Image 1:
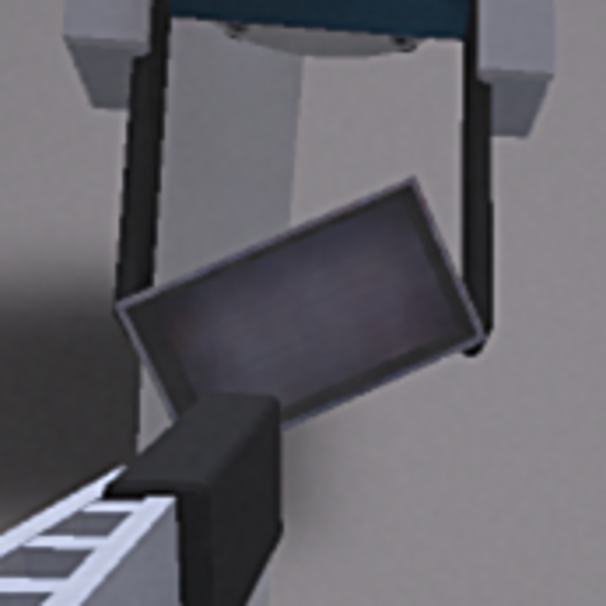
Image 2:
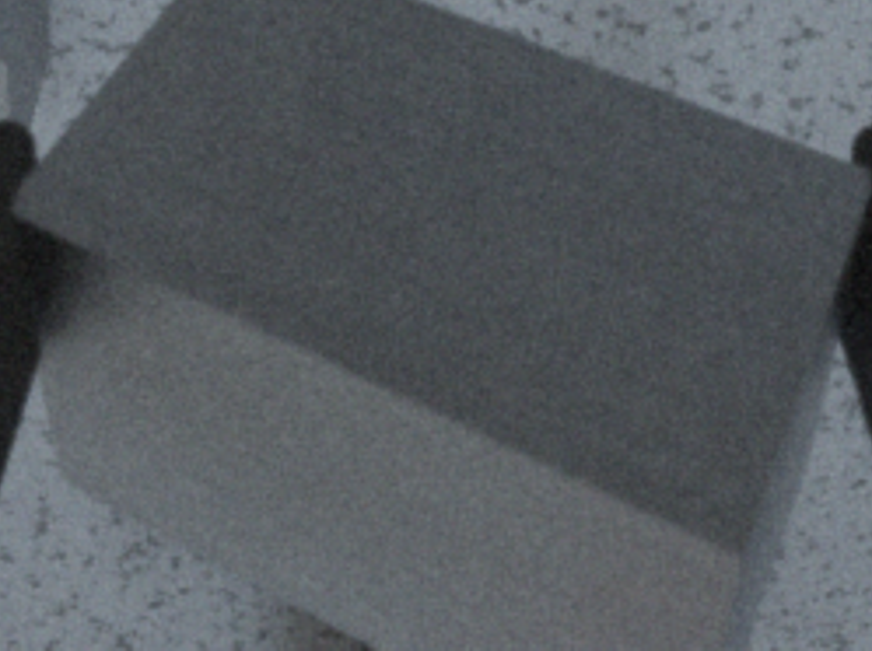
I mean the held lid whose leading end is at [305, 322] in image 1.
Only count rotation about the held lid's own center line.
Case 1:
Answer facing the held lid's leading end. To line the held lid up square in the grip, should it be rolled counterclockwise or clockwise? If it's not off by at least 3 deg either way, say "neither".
Clockwise

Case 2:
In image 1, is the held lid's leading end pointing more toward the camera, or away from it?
Toward

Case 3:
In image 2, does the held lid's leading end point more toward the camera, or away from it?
Away
